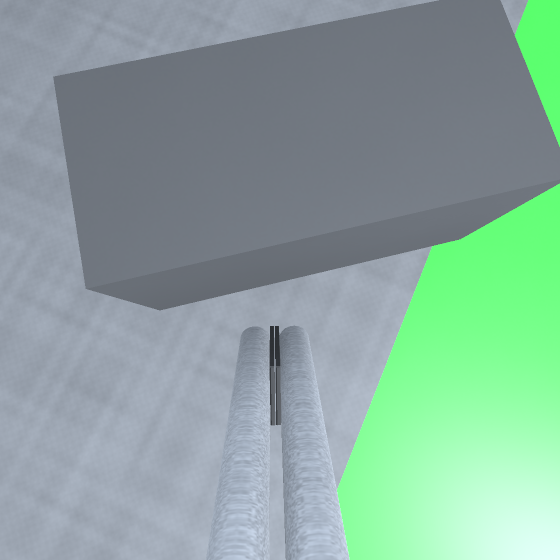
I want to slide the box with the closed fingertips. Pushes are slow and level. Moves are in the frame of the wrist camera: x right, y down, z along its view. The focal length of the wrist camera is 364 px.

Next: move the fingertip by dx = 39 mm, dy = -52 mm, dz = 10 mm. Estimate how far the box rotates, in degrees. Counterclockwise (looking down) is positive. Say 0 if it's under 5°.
24

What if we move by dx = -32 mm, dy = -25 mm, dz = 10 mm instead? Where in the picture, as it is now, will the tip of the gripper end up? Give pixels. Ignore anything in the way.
(173, 266)

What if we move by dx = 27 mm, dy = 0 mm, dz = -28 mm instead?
(401, 377)

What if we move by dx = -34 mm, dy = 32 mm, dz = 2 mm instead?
(158, 460)

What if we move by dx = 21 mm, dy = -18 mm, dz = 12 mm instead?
(340, 289)

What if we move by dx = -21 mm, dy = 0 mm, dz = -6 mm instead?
(196, 356)

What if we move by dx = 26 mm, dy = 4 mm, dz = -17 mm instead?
(380, 382)
